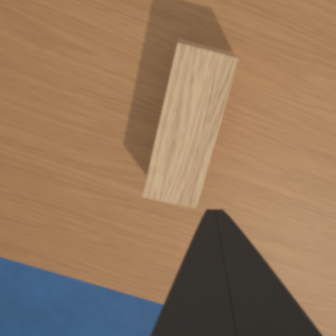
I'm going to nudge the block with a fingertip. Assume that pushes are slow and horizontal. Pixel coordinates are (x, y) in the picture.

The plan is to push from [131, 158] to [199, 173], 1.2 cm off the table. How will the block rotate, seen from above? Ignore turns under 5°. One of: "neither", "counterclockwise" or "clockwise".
counterclockwise
